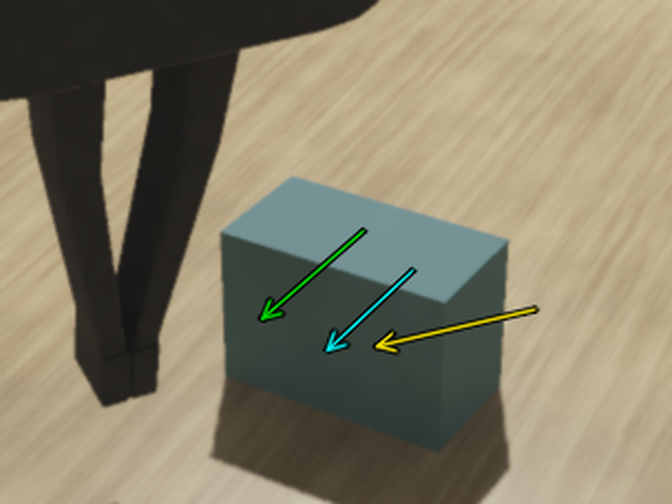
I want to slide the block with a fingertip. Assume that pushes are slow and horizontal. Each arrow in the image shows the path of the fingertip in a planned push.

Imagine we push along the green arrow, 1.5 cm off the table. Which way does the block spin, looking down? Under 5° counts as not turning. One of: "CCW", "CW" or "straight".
CCW
